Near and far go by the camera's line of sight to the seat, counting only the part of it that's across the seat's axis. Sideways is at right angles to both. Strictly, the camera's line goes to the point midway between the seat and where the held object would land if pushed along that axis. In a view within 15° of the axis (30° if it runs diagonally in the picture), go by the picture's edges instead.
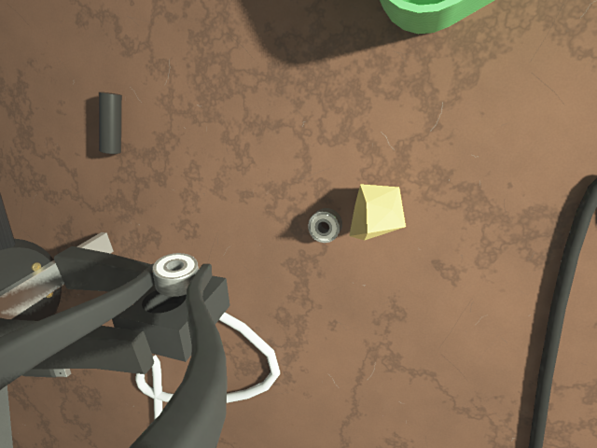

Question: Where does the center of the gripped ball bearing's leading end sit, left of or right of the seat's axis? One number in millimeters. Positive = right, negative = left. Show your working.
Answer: Leading end at (177, 282), seat at (164, 299)
Gap along the axis ≈ 7.4 mm
Pushed straight in, it lands at (180, 296)
Its miss has a component of 16.1 px right
Scale that way ≈ 2.45 px/mm
Offset = 16.1 / 2.45 = 6.6 mm
Final answer: 6.6
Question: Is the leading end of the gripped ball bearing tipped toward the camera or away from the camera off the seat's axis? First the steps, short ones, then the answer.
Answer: Leading end at (177, 282)
10 mm back along its center line: (175, 263)
If it were straight, that would be at (173, 262)
The difference has a component of 1.5 px toward the camera
At about 1.18 px/mm, that's 1.5 / 1.18 = 1.3 mm
Its tail end leans asin(1.3 / 10) = 7° that way, so its leading end points away from the camera
Final answer: away
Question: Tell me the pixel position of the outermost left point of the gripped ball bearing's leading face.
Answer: (155, 286)
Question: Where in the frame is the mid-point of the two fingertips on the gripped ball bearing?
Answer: (182, 269)
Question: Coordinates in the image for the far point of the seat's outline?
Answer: (162, 288)
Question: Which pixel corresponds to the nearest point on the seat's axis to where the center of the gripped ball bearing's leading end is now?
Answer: (161, 285)
